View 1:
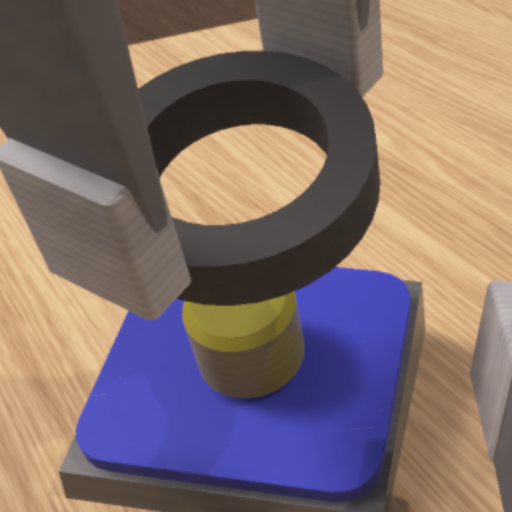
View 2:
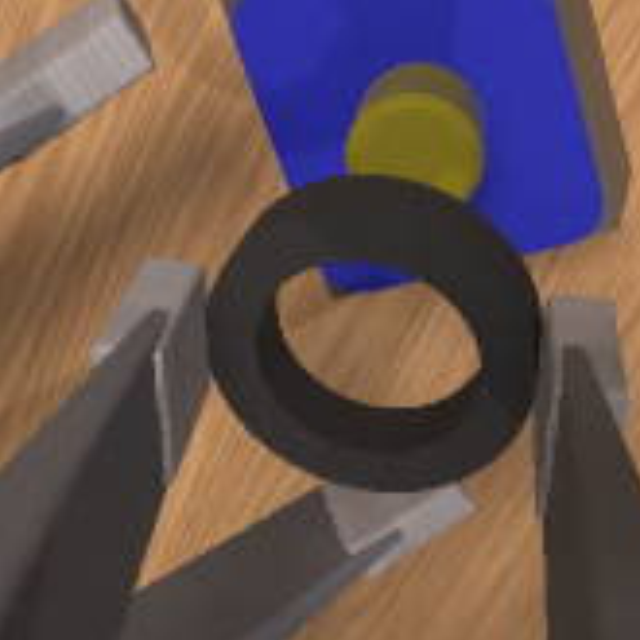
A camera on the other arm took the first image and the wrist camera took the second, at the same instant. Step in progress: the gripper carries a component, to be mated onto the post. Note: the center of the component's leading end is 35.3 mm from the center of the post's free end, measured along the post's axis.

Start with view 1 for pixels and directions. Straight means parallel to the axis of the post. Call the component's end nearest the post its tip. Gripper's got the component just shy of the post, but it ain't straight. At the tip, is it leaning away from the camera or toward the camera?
Away
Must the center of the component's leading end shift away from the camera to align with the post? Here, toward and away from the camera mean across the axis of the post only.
yes
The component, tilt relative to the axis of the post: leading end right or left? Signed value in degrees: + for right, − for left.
3
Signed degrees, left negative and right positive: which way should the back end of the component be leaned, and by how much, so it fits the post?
+3°
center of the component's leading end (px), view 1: (244, 191)
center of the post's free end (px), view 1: (237, 298)
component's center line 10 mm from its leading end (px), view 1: (232, 150)
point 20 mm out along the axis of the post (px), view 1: (220, 230)
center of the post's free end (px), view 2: (413, 163)
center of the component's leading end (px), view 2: (382, 320)
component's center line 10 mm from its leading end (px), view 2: (367, 359)
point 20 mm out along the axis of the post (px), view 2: (403, 214)
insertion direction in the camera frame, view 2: [-0.04, -0.45, 0.89]
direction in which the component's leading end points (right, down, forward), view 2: [0.07, -0.47, 0.88]
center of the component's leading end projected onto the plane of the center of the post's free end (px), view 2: (402, 213)
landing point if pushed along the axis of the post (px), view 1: (272, 320)
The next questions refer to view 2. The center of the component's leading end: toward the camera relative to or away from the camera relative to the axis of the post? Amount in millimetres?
10 mm away
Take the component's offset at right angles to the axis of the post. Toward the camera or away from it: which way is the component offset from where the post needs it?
Away
